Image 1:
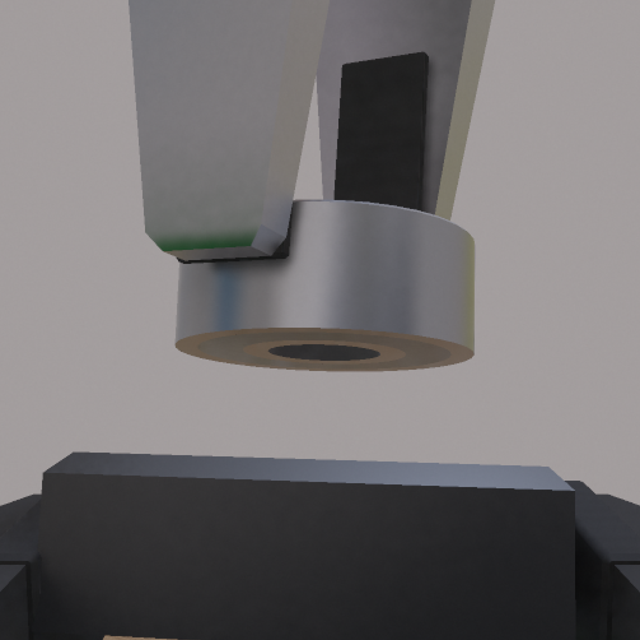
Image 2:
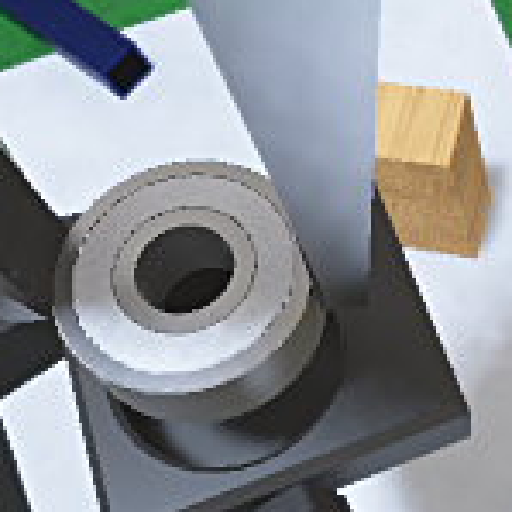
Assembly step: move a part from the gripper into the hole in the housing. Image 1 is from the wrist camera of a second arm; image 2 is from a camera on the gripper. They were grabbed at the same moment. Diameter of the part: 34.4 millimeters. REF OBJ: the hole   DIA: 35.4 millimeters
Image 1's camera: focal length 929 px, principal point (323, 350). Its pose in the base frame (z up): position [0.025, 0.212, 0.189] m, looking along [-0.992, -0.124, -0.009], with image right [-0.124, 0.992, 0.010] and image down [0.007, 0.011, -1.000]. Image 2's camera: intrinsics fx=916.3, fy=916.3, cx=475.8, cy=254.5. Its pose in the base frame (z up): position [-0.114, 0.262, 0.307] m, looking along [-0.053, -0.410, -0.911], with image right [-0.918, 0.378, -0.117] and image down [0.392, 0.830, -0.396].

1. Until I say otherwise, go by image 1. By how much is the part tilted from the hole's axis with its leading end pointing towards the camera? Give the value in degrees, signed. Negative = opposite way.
+1.0

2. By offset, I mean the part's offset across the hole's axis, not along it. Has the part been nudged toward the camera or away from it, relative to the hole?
Away from it

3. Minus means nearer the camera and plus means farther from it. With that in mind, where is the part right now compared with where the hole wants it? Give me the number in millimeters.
+1 mm

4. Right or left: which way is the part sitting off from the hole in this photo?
left

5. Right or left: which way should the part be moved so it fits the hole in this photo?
right
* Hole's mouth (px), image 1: (338, 462)
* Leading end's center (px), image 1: (324, 353)
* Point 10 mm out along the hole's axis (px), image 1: (340, 374)
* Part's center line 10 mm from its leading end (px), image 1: (326, 268)
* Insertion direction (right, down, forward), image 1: [-0.03, 0.99, -0.13]
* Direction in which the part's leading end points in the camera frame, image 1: [-0.03, 0.99, -0.14]
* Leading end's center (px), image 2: (207, 308)
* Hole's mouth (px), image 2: (226, 352)
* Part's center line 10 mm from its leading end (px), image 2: (190, 278)
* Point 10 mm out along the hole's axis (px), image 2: (211, 328)
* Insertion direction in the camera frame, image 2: [-0.01, 0.44, 0.90]
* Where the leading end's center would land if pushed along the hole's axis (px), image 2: (227, 339)
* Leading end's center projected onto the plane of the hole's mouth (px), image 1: (320, 461)

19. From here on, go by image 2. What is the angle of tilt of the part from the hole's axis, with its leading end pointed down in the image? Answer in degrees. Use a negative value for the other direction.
+0.6
